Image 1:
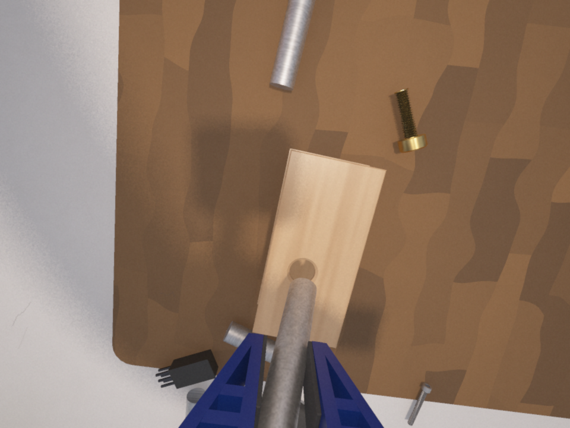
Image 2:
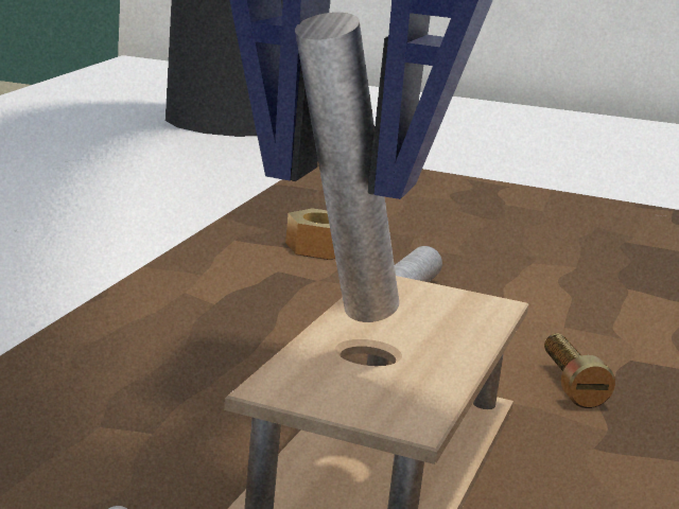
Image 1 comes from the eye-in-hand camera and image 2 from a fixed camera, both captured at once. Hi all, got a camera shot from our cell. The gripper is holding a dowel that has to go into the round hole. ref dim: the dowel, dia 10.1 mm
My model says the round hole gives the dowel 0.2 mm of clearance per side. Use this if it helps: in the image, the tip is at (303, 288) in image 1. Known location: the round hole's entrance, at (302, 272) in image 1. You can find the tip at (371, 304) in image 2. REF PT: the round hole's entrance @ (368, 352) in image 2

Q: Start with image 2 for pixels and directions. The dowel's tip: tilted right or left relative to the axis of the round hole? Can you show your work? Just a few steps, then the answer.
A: Tip at (371, 304)
50 mm back along its center line: (331, 53)
If it were straight, that would be at (403, 27)
The difference has a component of 65.8 px left
At about 6.16 px/mm, that's 65.8 / 6.16 = 10.7 mm
Its rear end leans asin(10.7 / 50) = 12° that way, so its tip points right
So: right
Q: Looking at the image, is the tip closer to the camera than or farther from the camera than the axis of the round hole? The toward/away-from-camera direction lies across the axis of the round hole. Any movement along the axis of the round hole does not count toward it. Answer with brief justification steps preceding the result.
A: Image 2: tip at (371, 304), round hole at (368, 352)
Image 1: tip at (303, 288), round hole at (302, 272)
Let g be the gap along the axis, d the offset away from image 2's camera, and s the offset to the right in image 2
s ≈ -0.4 mm
In image 2 it looks 8.6 mm out along the axis: 0.92 g + 0.38 d = 8.6
In image 1 it looks 5.6 mm out along the axis: 0.41 g - 0.91 d + 0.06 s = 5.6
Solving: g = 10.0 mm, d = -1.7 mm
So: closer
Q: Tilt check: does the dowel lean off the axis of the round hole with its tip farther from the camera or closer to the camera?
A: farther
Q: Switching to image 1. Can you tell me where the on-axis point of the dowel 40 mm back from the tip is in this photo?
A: (281, 398)
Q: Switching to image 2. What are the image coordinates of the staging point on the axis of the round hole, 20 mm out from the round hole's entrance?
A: (380, 250)
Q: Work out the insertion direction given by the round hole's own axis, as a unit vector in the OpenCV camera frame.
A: [-0.10, 0.95, 0.29]
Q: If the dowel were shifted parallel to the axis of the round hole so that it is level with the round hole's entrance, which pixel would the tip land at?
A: (366, 355)
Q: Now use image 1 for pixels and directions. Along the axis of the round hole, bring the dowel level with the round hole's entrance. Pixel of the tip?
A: (301, 276)
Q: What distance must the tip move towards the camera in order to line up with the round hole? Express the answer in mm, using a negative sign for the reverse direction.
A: 1.7
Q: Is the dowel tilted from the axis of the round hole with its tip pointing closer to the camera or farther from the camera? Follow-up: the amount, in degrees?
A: closer, 17 degrees
